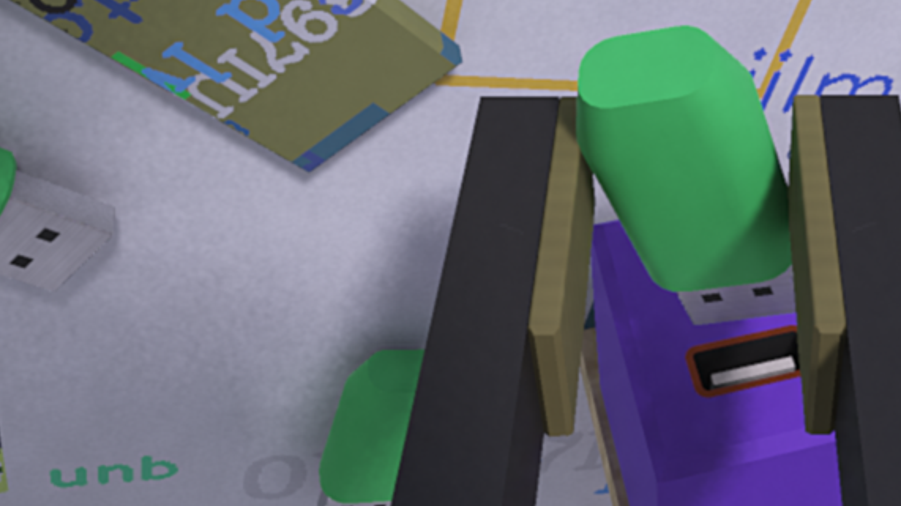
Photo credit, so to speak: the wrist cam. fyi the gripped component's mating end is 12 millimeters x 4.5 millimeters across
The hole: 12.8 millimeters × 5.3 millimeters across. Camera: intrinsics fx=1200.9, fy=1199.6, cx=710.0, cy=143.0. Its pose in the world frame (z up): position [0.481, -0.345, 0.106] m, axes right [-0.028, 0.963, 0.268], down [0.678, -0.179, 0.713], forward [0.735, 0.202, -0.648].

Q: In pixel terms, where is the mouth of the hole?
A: [751, 360]
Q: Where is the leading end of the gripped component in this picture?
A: [747, 300]
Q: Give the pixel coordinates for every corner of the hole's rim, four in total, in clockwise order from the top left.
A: [691, 353], [796, 330], [811, 367], [703, 392]
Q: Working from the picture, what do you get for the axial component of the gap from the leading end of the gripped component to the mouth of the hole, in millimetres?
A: 12.0 mm
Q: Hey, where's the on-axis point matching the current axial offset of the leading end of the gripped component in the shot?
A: [757, 299]
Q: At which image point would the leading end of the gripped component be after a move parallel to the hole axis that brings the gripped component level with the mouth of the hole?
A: [742, 362]
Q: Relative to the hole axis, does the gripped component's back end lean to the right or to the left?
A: left
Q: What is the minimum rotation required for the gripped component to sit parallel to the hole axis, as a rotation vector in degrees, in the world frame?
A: [0, -3, -16]
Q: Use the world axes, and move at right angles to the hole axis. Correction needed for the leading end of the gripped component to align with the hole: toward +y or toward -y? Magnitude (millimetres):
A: +y, 1.0 mm
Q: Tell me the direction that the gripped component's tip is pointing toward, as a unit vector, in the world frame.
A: [0.96, 0.28, -0.05]
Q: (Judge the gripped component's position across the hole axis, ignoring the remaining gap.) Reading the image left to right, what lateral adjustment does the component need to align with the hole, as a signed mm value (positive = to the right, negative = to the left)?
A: +1.0 mm
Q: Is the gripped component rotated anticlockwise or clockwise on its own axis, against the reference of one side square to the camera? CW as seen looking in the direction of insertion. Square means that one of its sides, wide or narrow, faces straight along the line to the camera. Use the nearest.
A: clockwise
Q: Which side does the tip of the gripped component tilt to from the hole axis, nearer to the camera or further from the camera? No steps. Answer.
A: further
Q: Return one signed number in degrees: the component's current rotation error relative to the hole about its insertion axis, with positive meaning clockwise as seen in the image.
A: 15
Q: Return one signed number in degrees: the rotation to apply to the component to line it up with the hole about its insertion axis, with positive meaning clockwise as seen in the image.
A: -15
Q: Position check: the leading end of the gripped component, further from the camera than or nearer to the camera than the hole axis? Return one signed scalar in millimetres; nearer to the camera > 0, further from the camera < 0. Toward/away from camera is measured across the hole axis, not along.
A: 0.3
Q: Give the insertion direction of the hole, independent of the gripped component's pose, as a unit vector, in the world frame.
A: [1.00, 0.00, 0.00]
